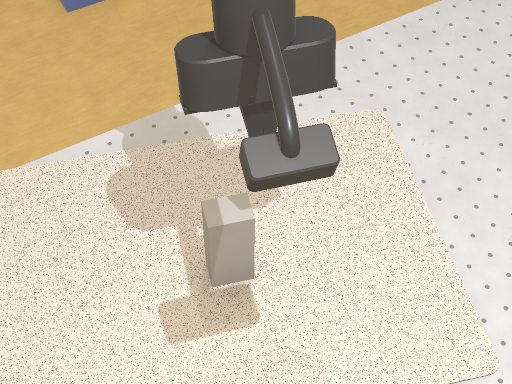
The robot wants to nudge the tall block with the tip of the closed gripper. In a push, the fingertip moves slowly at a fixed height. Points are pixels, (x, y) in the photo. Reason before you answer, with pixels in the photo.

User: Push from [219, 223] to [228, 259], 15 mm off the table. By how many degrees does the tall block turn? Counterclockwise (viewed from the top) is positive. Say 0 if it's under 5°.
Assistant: Center of mass: [228, 241]
The line of the push goes through the center of mass.
That leaves almost no lever to turn it.
Answer: 0
